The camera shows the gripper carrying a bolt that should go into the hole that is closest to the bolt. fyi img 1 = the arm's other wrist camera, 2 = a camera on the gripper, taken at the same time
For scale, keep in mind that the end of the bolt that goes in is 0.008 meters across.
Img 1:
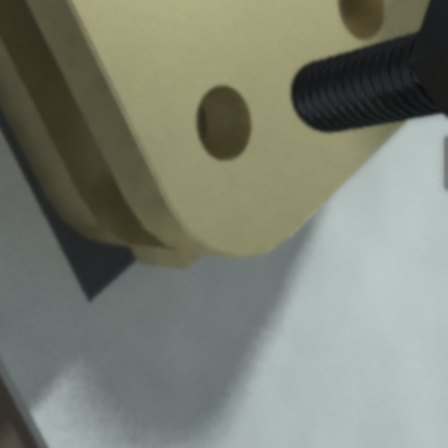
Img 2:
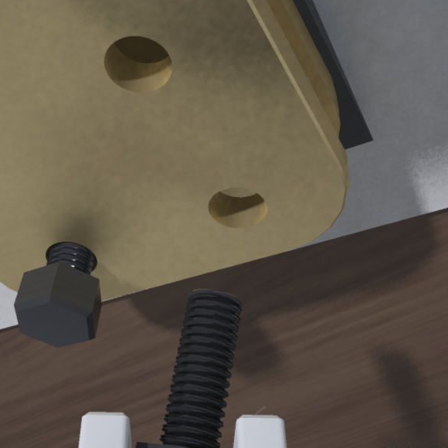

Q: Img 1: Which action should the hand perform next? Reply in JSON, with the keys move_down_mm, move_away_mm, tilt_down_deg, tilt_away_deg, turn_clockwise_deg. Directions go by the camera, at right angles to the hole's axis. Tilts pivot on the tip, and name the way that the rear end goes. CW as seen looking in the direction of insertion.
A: {"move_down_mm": 2.5, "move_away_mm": 2.6, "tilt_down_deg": 6, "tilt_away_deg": 16, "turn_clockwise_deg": 0}
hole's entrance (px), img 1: (224, 123)
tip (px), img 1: (322, 97)
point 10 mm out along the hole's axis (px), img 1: (296, 121)
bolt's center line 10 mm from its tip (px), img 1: (389, 81)
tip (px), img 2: (215, 299)
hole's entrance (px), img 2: (237, 208)
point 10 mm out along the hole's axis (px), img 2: (235, 258)
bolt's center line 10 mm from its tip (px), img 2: (203, 369)
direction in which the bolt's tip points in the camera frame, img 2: [0.21, -0.84, 0.51]
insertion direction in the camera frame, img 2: [0.11, -0.67, 0.74]
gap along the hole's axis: 15.4 mm
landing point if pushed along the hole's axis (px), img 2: (220, 218)
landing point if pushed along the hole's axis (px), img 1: (207, 102)

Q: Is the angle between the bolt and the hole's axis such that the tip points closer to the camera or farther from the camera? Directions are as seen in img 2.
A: closer
